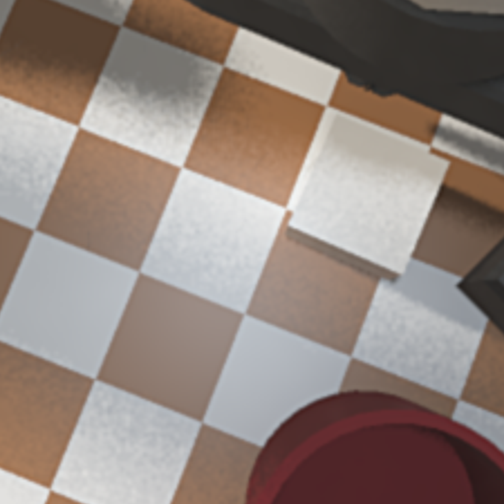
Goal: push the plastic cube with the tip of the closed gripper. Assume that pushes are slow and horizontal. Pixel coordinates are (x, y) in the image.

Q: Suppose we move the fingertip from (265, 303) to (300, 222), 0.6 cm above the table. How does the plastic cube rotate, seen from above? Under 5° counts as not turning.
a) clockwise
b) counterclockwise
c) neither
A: a
